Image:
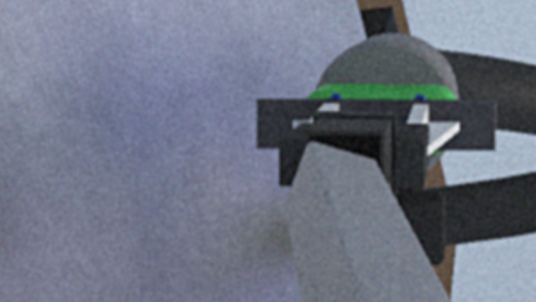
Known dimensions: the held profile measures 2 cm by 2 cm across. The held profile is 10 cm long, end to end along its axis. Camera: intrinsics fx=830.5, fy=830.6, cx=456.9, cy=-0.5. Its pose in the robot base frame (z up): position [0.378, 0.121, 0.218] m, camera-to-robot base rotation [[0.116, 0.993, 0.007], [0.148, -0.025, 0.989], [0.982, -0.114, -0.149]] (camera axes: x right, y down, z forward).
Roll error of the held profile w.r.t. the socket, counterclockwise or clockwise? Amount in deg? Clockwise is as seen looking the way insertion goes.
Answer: 20° clockwise

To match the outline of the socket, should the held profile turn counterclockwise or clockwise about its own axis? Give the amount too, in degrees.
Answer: 20° counterclockwise

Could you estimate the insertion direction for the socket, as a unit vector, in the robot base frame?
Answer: [0.00, 0.99, -0.15]

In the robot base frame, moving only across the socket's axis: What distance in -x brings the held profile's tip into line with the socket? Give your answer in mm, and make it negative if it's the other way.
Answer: 0.8

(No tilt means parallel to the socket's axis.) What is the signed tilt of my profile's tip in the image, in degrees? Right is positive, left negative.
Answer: -15°

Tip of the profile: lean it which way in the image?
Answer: Right

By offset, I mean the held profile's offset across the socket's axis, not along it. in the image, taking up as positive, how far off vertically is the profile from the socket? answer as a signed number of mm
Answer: -1.0 mm

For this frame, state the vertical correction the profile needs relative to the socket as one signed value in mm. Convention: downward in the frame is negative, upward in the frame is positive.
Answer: +1.0 mm

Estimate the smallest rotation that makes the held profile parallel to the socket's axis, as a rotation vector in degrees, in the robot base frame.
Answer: [14, -1, -8]

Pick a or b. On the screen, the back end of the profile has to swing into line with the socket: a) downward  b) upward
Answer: b

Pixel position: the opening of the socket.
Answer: (344, 170)

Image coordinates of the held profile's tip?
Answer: (331, 185)

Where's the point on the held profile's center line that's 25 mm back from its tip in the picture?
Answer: (342, 219)

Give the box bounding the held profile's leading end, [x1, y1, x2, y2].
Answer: [283, 140, 377, 228]

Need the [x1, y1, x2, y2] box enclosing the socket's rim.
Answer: [308, 134, 380, 206]

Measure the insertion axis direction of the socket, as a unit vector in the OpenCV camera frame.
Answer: [0.00, -0.01, 1.00]

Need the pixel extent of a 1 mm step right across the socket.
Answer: 3.5

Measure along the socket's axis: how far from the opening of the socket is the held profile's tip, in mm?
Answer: Hard to tell from nearly end-on: roughly 6 to 32 mm. A side view would settle it.

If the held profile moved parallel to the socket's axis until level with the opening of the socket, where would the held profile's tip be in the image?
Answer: (338, 174)

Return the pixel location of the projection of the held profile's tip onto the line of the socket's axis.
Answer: (337, 181)
